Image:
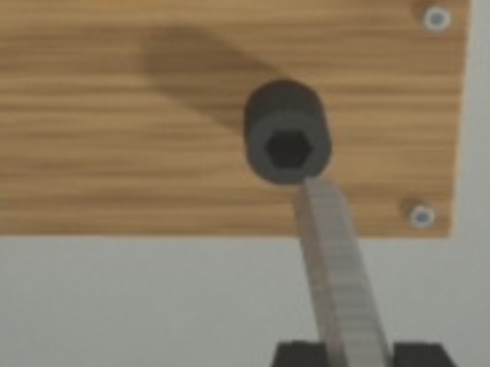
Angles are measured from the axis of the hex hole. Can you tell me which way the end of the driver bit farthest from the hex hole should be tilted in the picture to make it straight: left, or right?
Left
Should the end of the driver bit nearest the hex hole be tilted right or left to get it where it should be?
right
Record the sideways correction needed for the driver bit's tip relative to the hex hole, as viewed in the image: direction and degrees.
Right, 3°
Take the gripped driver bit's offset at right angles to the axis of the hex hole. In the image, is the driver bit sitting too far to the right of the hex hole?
Yes
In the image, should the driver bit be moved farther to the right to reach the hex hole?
No
